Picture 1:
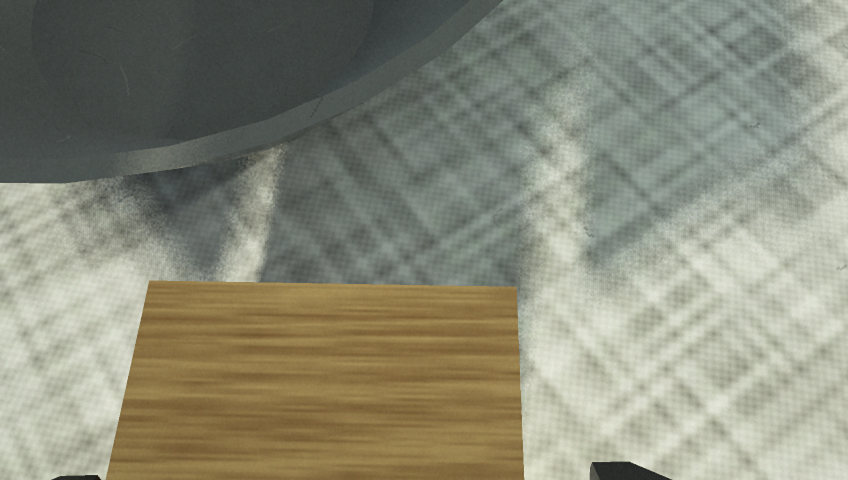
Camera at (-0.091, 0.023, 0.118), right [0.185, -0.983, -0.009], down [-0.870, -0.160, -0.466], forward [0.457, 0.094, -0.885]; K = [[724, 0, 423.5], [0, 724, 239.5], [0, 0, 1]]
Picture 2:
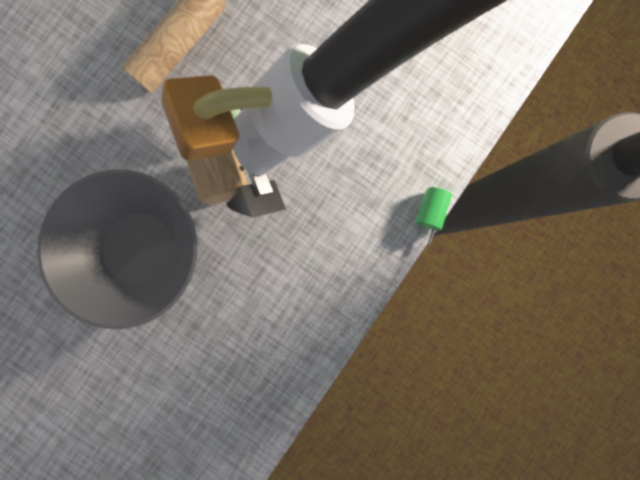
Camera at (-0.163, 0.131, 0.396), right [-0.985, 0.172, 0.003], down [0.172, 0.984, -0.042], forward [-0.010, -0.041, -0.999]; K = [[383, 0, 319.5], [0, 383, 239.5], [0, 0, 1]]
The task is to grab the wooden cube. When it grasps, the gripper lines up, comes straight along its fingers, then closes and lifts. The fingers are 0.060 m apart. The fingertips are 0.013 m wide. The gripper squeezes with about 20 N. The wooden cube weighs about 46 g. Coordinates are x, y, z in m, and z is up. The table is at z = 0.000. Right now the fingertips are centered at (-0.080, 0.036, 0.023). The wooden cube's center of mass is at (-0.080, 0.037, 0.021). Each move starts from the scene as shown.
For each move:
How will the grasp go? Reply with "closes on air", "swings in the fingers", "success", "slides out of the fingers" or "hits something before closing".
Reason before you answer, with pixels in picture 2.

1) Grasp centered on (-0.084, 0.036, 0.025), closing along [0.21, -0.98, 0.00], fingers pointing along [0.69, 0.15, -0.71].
Open fingertips: (211, 145) and (234, 202)
Their height above the table: 0.025 m
Way in: clear.
The fingers overlap it by 0.025 m from their tips.
Width at the pads: 0.042 m
Once gripped, the pads press on it head-on.
Weight: about 46 g
Center of mass: (219, 176)
The pads can hold that.
Answer: success

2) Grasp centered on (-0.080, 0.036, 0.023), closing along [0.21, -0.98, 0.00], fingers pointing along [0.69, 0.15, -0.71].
Open fingertips: (208, 146) and (230, 202)
Their height above the table: 0.023 m
Way in: clear.
The fingers overlap it by 0.029 m from their tips.
Width at the pads: 0.042 m
Once gripped, the pads press on it head-on.
Weight: about 46 g
Center of mass: (219, 176)
The pads can hold that.
Answer: success
